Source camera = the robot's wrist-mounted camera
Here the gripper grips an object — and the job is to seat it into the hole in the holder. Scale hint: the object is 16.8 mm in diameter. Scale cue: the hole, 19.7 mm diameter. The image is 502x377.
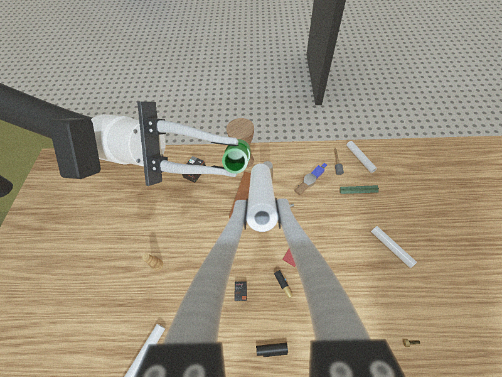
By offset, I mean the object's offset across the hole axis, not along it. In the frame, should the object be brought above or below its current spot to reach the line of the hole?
Above
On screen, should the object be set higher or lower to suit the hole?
higher
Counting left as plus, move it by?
25 mm
